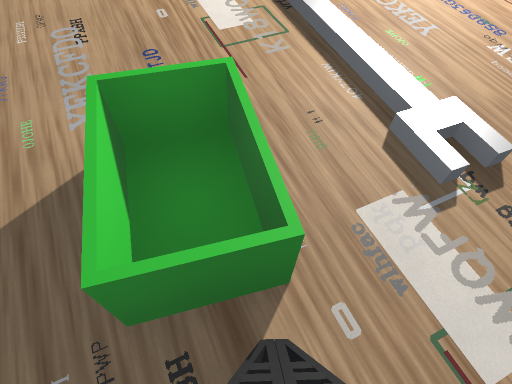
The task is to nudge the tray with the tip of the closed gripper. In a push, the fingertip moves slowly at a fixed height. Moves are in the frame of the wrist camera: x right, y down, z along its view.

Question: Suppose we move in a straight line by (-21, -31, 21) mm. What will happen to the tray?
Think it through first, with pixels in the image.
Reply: The push goes from (274, 358) to (217, 253).
In the image, it goes mostly up.
The center of mass is at (187, 183). Projected to the push's height, it's at (189, 193).
The push's line passes through the center of mass.
Pushing up, through the center of mass, slides it with almost no turn.
Answer: It slides along with almost no turn.
